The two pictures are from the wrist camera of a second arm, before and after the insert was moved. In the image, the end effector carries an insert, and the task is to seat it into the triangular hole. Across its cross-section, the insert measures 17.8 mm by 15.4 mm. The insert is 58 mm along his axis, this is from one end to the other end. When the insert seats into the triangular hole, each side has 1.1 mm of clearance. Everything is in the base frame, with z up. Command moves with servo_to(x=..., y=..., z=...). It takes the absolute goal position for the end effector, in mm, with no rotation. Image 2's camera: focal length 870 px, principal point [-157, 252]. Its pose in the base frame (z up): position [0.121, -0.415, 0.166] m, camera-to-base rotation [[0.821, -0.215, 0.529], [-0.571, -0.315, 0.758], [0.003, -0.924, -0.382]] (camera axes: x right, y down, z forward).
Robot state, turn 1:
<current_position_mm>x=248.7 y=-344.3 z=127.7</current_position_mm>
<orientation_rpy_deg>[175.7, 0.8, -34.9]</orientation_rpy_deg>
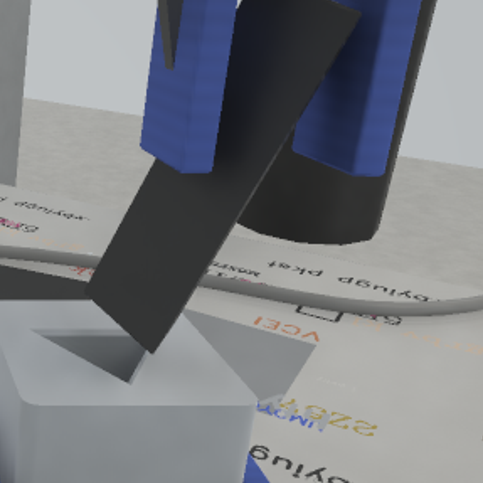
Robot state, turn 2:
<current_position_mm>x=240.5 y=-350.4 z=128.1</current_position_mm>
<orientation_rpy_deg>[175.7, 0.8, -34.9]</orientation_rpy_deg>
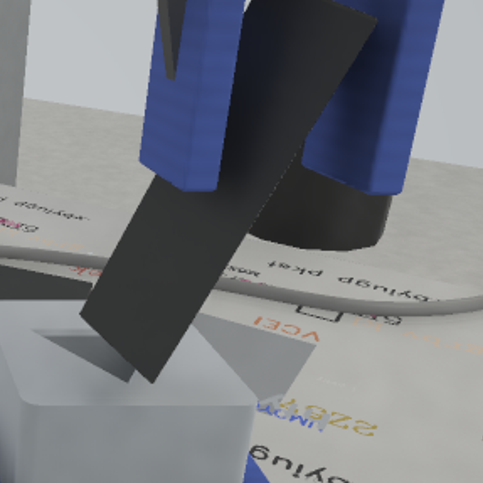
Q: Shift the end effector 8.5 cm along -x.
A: servo_to(x=155.5, y=-350.4, z=128.1)

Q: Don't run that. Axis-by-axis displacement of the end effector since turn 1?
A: x=-8.2 y=-6.1 z=0.4
